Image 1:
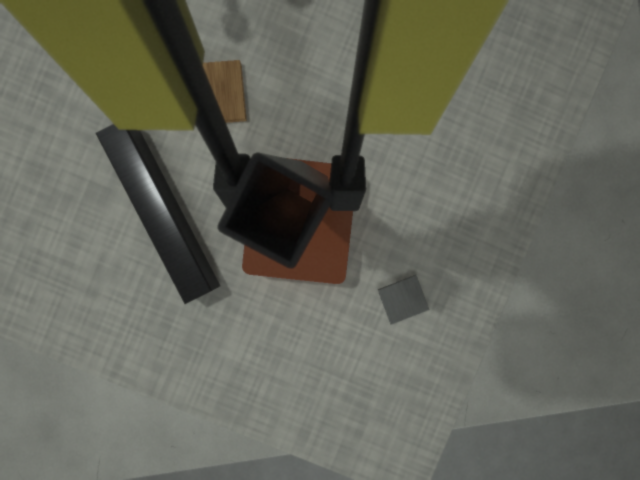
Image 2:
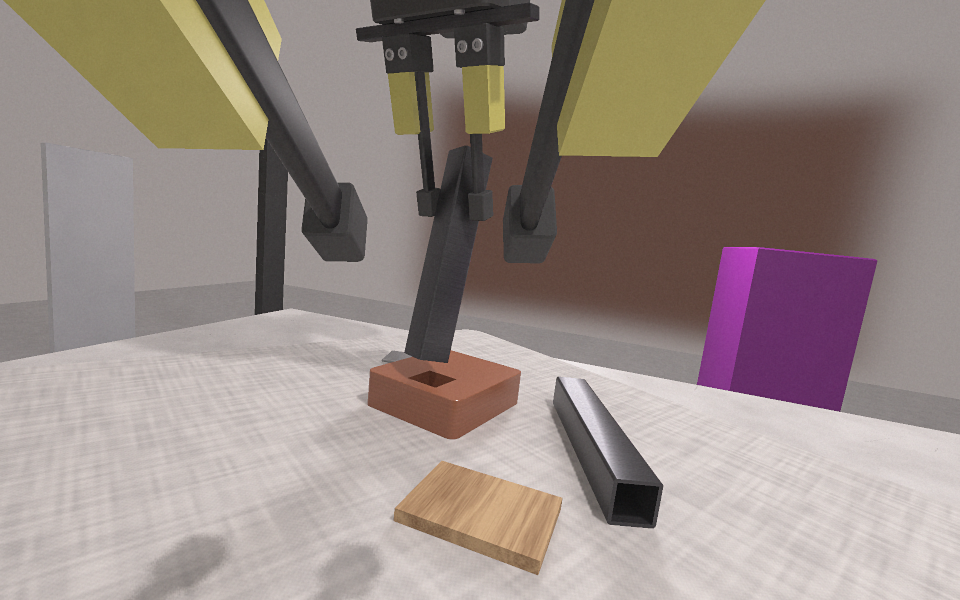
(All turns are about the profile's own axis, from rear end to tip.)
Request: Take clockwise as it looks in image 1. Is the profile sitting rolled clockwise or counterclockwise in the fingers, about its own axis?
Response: clockwise
